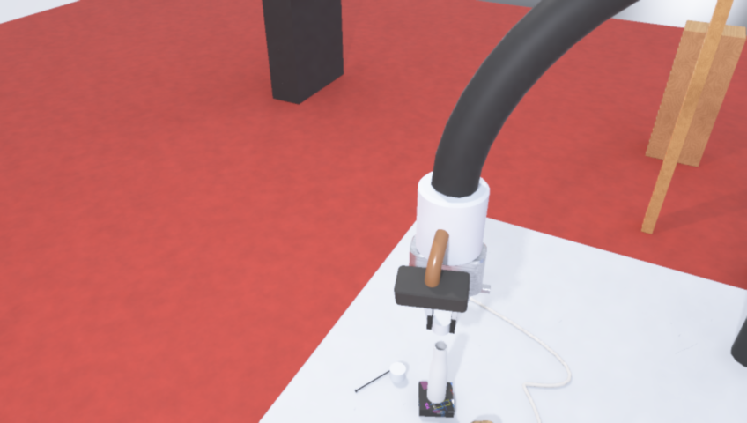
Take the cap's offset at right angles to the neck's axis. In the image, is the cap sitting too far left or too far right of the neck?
Left

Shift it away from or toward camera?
Toward

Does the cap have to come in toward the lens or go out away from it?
in

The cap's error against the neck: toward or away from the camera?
Away
